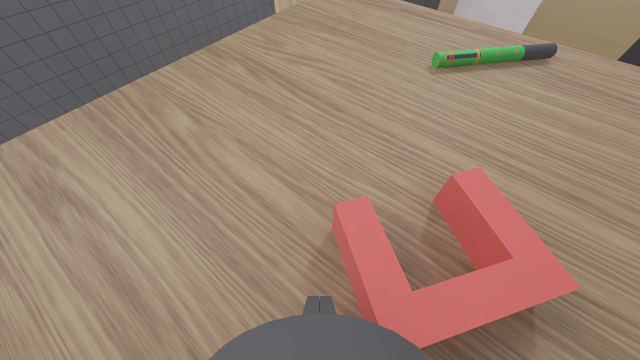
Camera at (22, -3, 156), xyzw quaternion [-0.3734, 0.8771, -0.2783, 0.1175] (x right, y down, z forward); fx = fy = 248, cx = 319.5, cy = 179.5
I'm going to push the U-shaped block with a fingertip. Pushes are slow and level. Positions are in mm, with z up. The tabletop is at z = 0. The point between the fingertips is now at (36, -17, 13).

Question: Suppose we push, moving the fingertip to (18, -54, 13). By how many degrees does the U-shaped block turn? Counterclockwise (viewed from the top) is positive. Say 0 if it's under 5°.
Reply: 0

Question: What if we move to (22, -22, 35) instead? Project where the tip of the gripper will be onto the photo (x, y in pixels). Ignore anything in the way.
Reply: (350, 316)
